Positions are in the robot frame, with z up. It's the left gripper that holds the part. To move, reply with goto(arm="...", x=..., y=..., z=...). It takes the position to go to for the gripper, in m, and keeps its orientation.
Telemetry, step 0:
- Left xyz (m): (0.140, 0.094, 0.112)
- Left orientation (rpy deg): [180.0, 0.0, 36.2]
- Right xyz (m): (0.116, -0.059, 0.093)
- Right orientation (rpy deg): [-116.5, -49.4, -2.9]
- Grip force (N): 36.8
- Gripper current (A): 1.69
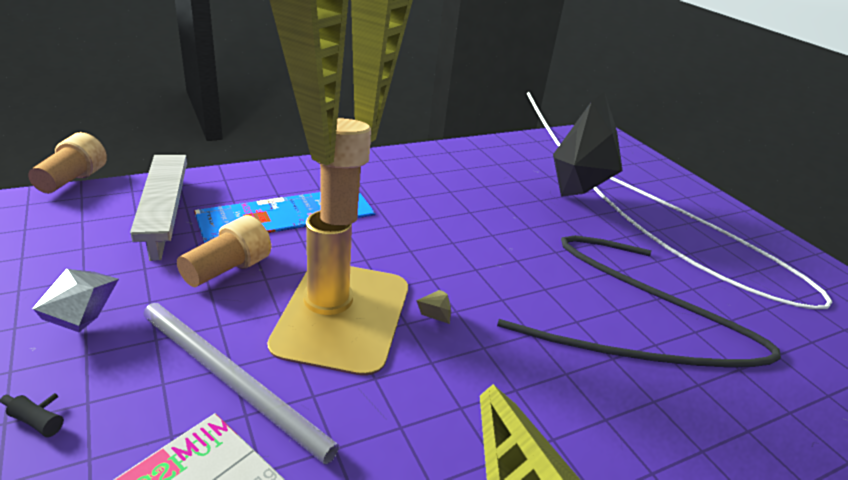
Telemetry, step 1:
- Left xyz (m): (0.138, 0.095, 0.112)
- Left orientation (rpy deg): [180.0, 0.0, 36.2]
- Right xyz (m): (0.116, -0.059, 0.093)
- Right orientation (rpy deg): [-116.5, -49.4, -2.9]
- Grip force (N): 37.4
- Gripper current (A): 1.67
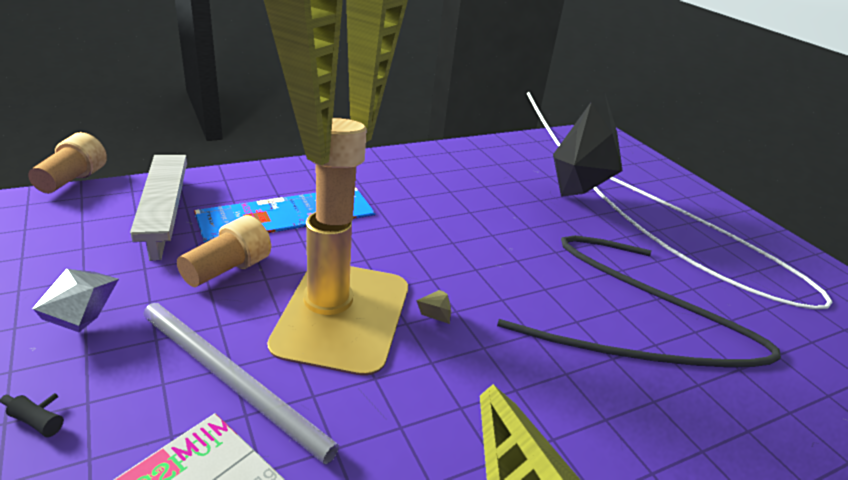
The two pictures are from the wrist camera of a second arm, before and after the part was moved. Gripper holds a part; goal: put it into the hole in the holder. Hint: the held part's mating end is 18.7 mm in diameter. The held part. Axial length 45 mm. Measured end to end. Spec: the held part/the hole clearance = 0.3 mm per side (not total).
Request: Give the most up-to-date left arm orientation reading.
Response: [180.0, 0.0, 36.2]
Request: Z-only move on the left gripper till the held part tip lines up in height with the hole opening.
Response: goto(arm="left", x=0.138, y=0.095, z=0.110)
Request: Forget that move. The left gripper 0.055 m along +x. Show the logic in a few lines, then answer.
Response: Now at (0.138, 0.095, 0.112)
Move by (0.055, 0.000, 0.000)
x: 0.138 + 0.055 = 0.193
y: 0.095 + 0.000 = 0.095
z: 0.112 + 0.000 = 0.112
So: goto(arm="left", x=0.193, y=0.095, z=0.112)
